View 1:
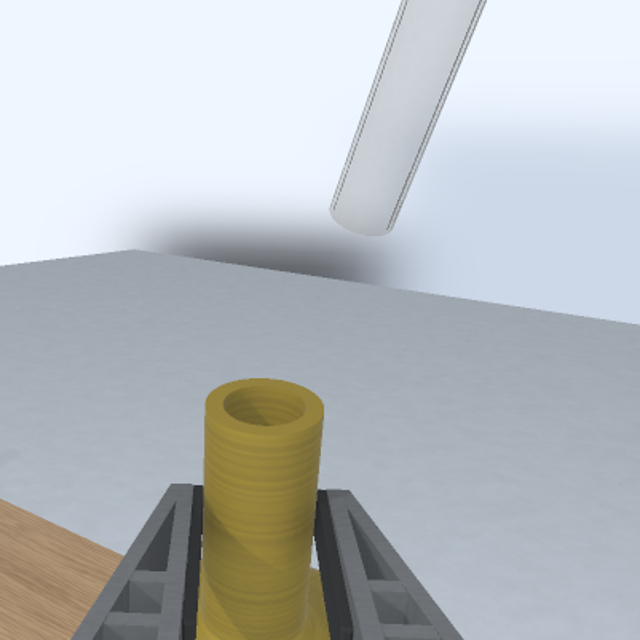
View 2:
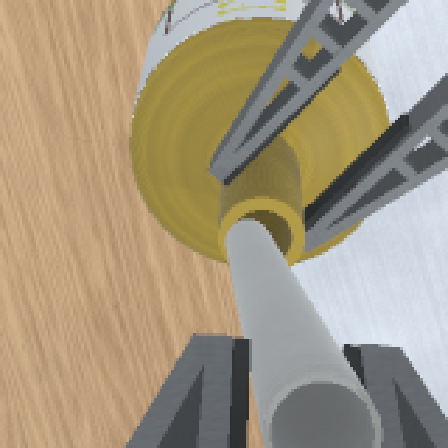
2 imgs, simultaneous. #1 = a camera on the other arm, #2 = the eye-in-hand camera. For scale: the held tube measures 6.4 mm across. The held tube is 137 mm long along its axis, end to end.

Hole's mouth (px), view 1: (264, 405)
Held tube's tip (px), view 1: (361, 216)
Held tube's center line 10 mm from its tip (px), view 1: (397, 122)
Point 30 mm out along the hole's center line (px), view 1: (278, 142)
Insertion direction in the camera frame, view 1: [0.00, 0.89, 0.46]
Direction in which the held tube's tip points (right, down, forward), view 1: [-0.18, 0.71, 0.68]
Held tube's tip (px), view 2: (248, 241)
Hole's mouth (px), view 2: (261, 237)
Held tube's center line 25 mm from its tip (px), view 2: (253, 256)
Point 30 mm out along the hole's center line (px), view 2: (263, 322)
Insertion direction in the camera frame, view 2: [0.06, -0.35, 0.93]
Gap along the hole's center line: 24.3 mm
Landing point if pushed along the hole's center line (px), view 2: (248, 180)
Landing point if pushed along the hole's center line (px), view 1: (339, 433)

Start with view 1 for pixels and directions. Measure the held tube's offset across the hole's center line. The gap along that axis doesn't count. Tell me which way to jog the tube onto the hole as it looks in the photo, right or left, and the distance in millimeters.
Left, 8.6 millimeters

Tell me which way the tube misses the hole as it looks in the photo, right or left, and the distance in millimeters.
Right, 8.6 millimeters

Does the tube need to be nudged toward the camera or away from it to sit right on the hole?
Away from it

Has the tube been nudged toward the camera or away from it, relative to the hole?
Toward it

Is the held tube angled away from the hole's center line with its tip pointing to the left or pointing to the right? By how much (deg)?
Left, 13°

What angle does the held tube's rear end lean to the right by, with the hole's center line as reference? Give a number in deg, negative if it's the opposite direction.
13

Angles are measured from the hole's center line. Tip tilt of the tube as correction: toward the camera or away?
As correction, the tip should be tilted 14° toward the camera.

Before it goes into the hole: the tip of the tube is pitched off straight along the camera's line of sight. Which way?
Away from the lens
